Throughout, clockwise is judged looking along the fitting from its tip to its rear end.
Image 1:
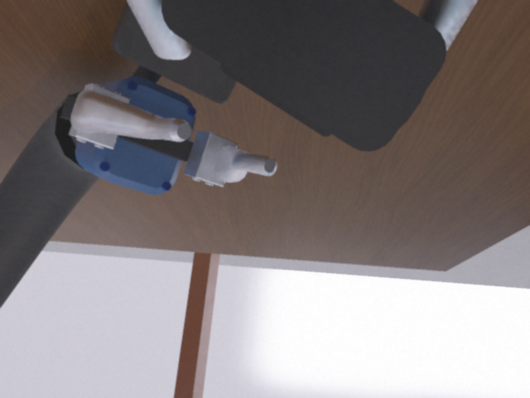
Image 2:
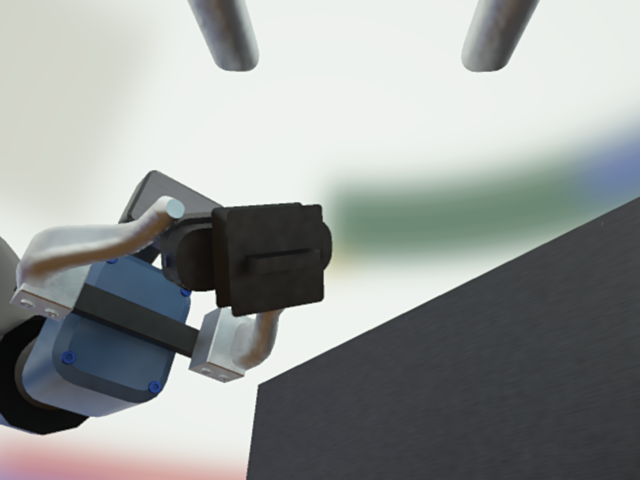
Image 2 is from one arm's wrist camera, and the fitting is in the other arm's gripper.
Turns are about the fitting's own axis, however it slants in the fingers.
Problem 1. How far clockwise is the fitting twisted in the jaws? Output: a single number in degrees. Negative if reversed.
-31

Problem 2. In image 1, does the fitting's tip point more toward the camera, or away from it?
Away
